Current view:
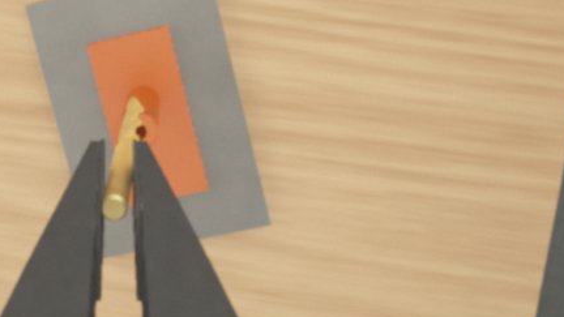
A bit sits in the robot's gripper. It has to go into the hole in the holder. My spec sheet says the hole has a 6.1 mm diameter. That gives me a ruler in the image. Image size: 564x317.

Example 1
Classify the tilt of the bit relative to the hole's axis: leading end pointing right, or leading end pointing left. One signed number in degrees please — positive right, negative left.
0
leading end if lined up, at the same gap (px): (137, 133)
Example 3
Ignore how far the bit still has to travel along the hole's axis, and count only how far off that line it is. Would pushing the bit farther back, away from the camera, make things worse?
No
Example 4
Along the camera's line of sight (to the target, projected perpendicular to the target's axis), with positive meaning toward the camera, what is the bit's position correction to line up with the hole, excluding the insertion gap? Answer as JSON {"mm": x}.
{"mm": -9.6}
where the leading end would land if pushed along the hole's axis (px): (136, 103)
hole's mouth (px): (137, 132)
